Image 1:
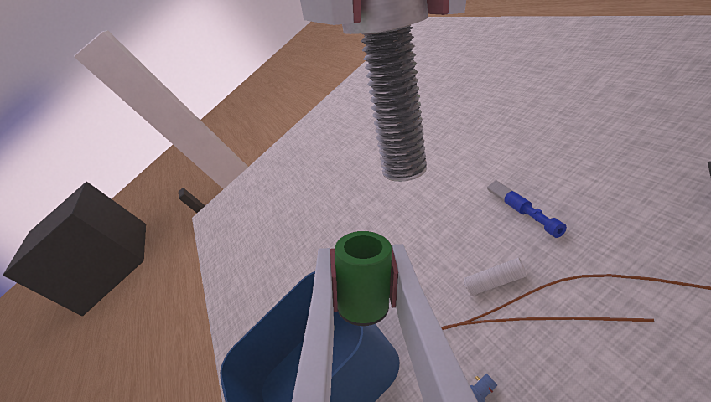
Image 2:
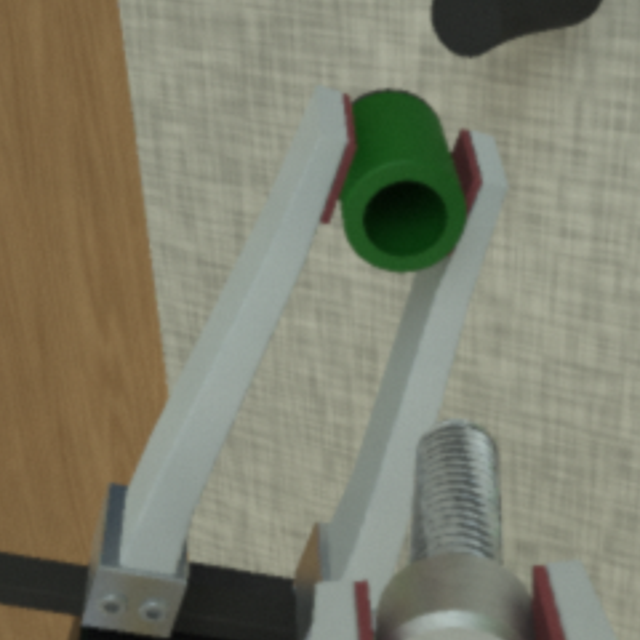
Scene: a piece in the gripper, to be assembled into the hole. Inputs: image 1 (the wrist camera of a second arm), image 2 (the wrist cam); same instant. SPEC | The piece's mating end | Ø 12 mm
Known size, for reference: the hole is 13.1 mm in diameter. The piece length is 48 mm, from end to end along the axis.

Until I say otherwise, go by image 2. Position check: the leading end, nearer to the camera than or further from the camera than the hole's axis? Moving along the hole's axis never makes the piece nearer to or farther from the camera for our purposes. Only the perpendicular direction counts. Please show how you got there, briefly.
Image 2: leading end at (457, 452), hole at (405, 219)
Image 1: leading end at (404, 171), hole at (363, 246)
Let g be the gap along the axis, d the offset away from image 2's camera, and s the offset to the right in image 2
s ≈ 0.0 mm
In image 2 it looks 33.2 mm out along the axis: 0.48 g + 0.88 d = 33.2
In image 1 it looks 19.5 mm out along the axis: 0.8 g - 0.49 d + 0.35 s = 19.5
Solving: g = 35.6 mm, d = 18.3 mm
=> further
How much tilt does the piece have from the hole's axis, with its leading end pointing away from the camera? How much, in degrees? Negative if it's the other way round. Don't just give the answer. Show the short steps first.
Leading end at (457, 452)
30 mm back along its center line: (455, 584)
If it were straight, that would be at (490, 600)
The difference has a component of 20.8 px nearer to the camera
At about 5.8 px/mm, that's 20.8 / 5.8 = 3.6 mm
Its rear end leans asin(3.6 / 30) = 7° that way, so its leading end points further from the camera
=> 7
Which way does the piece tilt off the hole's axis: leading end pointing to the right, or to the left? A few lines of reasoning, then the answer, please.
Leading end at (457, 452)
30 mm back along its center line: (455, 584)
If it were straight, that would be at (490, 600)
The difference has a component of 30.2 px to the left
At about 8.15 px/mm, that's 30.2 / 8.15 = 3.7 mm
Its rear end leans asin(3.7 / 30) = 7° that way, so its leading end points to the right
=> right
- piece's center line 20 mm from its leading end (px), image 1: (394, 96)
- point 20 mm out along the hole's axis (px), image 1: (363, 195)
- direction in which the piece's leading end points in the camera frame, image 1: [0.17, 0.86, 0.48]
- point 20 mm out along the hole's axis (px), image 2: (420, 285)
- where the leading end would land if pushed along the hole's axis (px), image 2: (427, 318)
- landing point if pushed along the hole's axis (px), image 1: (398, 276)
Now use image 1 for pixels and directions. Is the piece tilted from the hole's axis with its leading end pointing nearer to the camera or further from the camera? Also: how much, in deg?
1° nearer
